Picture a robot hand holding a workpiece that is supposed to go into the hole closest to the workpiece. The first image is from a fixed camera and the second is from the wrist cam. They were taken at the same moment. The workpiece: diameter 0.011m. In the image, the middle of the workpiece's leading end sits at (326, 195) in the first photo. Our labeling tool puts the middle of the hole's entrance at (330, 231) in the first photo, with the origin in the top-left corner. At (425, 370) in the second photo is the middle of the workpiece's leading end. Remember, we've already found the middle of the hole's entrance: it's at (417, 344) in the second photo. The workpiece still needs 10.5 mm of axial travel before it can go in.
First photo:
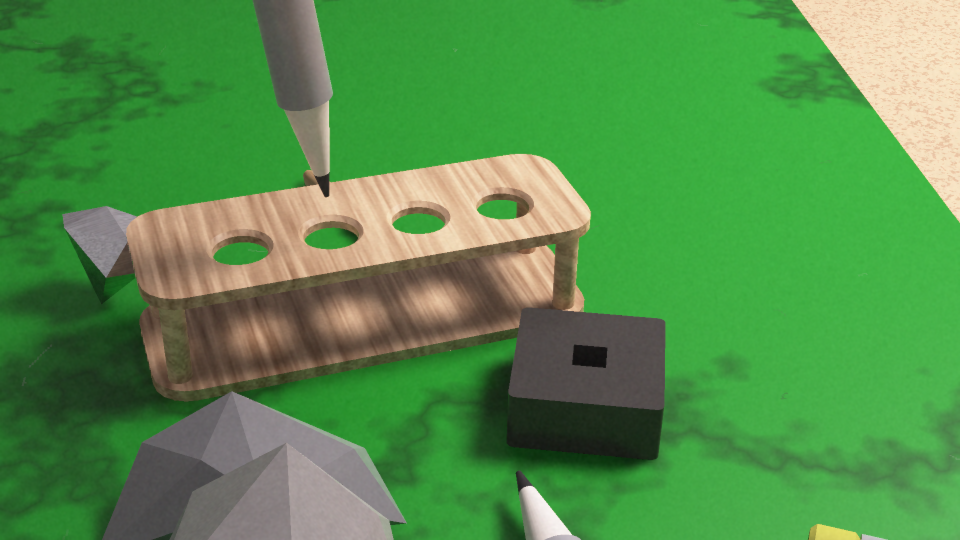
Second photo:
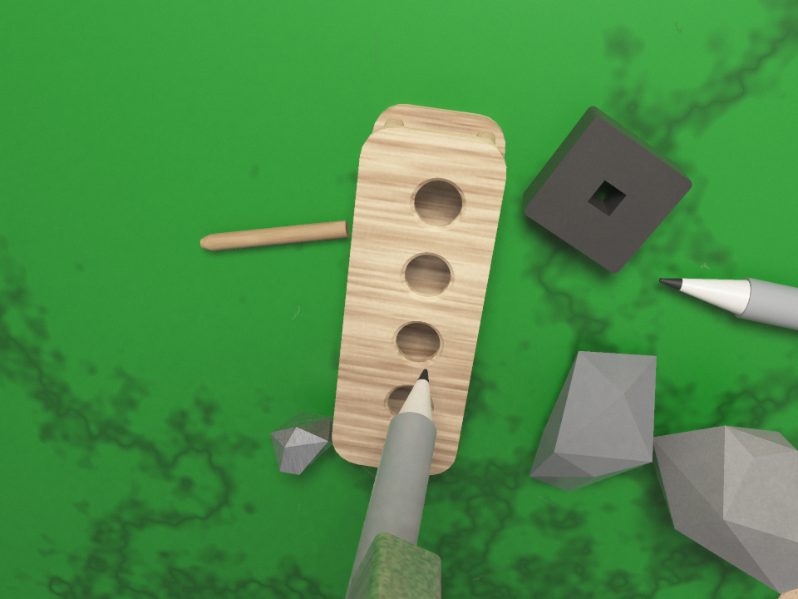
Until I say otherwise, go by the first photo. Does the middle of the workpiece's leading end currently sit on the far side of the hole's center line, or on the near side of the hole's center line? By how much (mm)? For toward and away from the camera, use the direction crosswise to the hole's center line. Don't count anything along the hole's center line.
Near side, 3.2 mm

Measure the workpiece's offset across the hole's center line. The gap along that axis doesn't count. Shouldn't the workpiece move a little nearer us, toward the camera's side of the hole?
No

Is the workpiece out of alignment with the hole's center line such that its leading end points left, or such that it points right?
Right

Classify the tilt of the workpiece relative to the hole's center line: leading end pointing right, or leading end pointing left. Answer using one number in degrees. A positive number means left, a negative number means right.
-8

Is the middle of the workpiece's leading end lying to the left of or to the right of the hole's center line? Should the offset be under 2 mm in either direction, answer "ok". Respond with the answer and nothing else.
ok

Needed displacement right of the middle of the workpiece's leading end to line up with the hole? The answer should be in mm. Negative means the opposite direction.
0.5
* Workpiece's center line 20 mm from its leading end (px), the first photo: (307, 108)
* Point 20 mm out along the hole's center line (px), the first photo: (326, 147)
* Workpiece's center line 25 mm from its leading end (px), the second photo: (410, 438)
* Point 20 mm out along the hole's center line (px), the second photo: (410, 384)
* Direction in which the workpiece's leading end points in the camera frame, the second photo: [0.16, -0.54, 0.83]
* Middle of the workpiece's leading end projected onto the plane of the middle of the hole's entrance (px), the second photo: (428, 350)
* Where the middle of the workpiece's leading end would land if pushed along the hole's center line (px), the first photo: (329, 239)

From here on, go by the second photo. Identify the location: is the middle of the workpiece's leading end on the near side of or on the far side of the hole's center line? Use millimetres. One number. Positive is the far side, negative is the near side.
1.1

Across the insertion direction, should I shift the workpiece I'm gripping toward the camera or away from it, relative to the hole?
I should shift it toward the camera.
